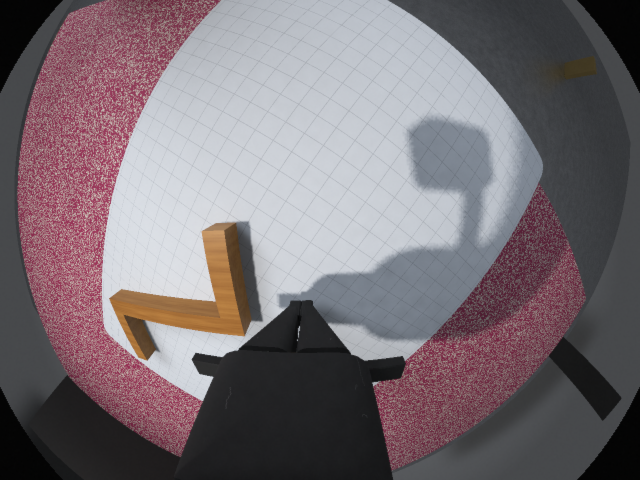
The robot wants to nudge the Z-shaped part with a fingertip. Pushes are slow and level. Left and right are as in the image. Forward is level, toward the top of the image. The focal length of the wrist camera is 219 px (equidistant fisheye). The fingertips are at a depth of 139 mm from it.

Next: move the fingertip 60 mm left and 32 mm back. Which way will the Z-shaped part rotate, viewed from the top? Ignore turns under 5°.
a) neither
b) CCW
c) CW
c

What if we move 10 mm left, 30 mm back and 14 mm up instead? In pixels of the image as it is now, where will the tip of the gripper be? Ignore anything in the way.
[288, 351]
